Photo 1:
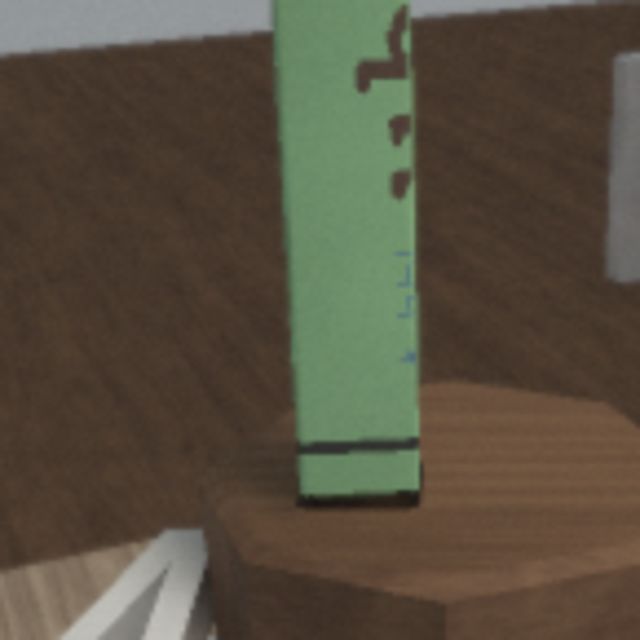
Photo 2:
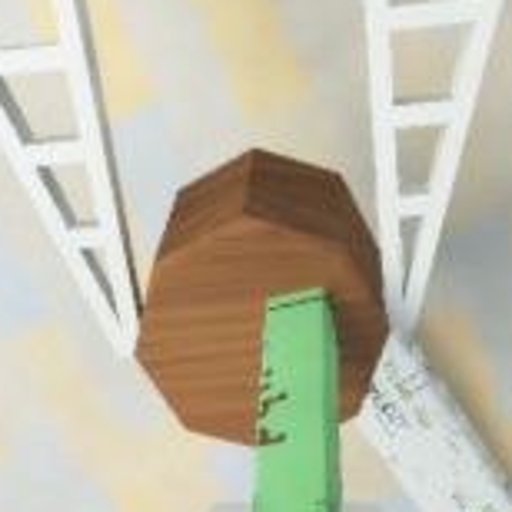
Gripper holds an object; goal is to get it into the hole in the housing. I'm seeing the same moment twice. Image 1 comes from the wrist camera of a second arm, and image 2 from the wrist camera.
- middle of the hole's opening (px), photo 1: (362, 482)
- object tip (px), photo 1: (357, 477)
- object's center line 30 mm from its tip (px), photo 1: (342, 107)
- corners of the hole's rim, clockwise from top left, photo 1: (310, 458), (422, 458), (417, 507), (297, 507)
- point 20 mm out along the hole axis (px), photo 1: (351, 253)
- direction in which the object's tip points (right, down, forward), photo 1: [0.00, 0.90, 0.43]
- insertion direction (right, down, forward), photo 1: [0.00, 0.88, 0.48]
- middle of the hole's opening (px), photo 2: (301, 322)
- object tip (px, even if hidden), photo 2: (302, 317)
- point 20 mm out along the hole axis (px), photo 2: (300, 376)
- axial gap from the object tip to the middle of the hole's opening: 1 mm
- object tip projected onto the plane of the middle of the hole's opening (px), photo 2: (302, 314)
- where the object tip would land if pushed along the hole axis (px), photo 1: (357, 489)
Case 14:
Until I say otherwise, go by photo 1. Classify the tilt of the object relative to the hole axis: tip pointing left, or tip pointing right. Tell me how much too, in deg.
0°
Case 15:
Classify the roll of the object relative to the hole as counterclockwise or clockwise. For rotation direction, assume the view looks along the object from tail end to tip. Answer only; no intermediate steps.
counterclockwise
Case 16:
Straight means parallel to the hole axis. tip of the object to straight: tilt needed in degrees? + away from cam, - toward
+3°
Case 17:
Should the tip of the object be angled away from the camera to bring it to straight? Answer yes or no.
yes
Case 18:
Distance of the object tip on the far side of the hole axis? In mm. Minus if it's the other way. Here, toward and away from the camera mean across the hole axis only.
-1
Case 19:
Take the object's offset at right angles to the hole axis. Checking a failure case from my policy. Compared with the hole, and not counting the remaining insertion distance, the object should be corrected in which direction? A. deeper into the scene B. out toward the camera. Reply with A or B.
A
